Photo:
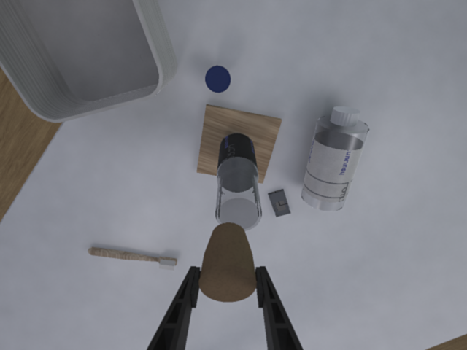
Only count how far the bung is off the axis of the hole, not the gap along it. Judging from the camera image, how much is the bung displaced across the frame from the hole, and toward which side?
6.6 mm toward the left
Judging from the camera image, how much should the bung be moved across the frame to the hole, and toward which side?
6.6 mm toward the right
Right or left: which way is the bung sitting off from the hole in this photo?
left
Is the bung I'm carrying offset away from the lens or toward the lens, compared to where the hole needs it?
It's offset away from the lens.
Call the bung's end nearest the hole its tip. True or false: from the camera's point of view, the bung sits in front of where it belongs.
False
